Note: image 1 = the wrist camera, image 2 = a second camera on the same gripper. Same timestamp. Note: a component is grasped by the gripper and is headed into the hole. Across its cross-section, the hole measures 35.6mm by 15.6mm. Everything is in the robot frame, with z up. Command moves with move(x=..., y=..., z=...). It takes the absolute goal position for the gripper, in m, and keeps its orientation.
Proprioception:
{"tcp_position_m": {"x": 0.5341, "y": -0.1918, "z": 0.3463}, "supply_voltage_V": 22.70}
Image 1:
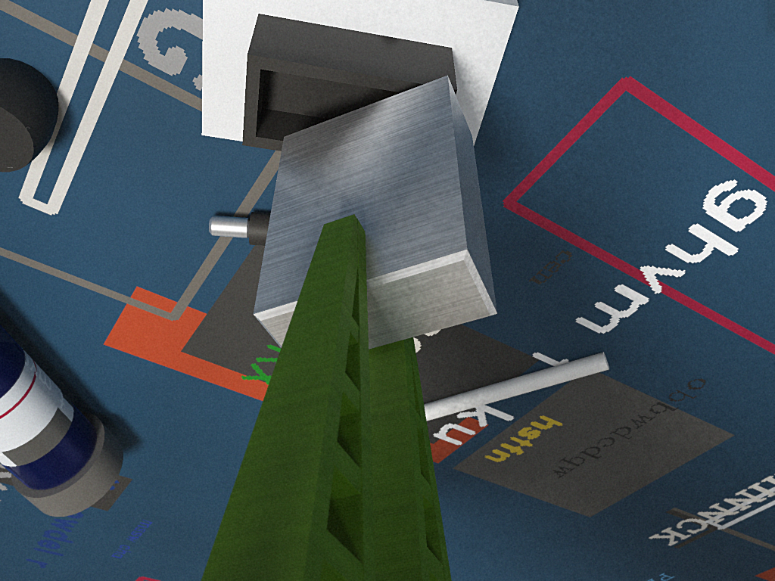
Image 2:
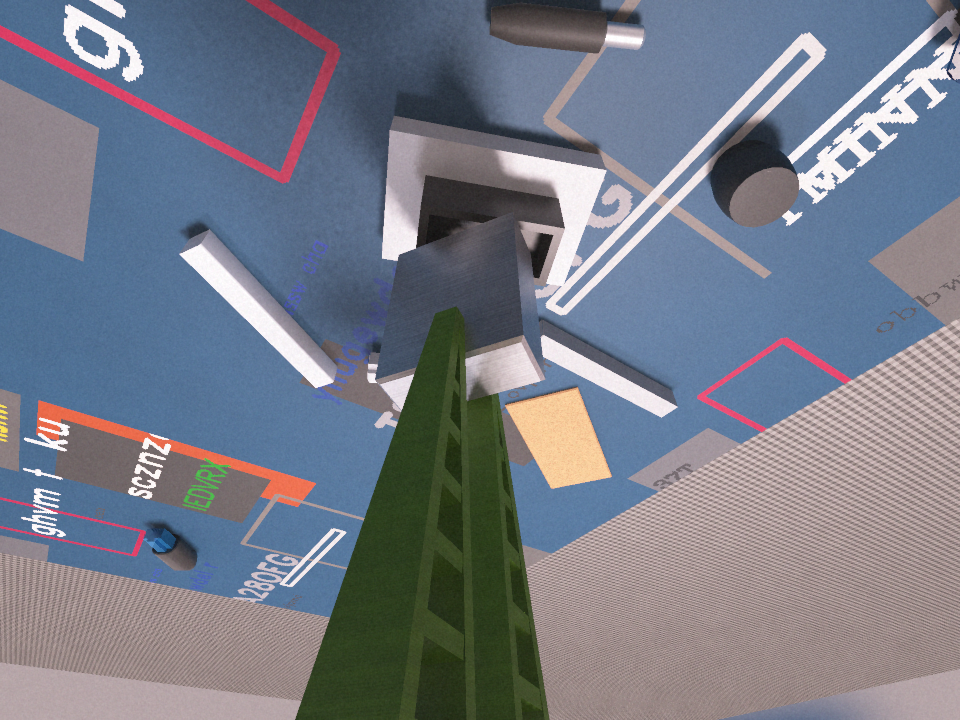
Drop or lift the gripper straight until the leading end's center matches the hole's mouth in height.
move(x=0.5341, y=-0.1918, z=0.3424)

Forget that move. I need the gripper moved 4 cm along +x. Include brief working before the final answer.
Now at {"x": 0.5341, "y": -0.1918, "z": 0.3463}
Move by {"x": 0.0400, "y": 0.0000, "z": 0.0000}
x: 0.5341 + 0.0400 = 0.5741
y: -0.1918 + 0.0000 = -0.1918
z: 0.3463 + 0.0000 = 0.3463
Final answer: move(x=0.5741, y=-0.1918, z=0.3463)
